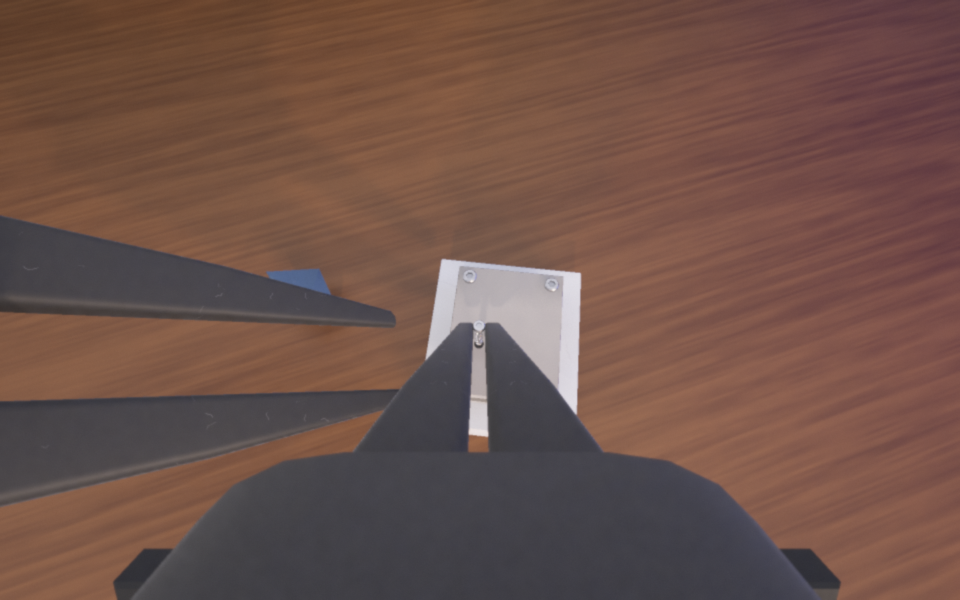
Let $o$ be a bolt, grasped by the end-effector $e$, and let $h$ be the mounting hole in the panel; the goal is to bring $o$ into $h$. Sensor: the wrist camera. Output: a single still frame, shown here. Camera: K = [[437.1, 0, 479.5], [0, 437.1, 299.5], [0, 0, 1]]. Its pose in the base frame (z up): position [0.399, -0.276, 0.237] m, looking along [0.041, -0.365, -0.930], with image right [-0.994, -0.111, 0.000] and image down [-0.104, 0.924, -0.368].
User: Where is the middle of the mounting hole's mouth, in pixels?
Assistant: [478, 343]

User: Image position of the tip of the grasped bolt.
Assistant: [479, 341]

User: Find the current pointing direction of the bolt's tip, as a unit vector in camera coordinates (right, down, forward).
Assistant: [0.00, 0.37, 0.93]

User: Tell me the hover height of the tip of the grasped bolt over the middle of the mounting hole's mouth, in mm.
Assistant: 1.0

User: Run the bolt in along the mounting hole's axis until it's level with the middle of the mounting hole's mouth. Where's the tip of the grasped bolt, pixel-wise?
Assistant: [479, 342]

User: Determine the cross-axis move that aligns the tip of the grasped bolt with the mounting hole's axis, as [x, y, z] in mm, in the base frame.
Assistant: [0.0, 0.6, 0.0]

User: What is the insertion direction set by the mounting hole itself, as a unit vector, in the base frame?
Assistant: [0.00, 0.00, -1.00]

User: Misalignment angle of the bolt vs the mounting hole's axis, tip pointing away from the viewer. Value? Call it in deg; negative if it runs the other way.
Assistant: 0
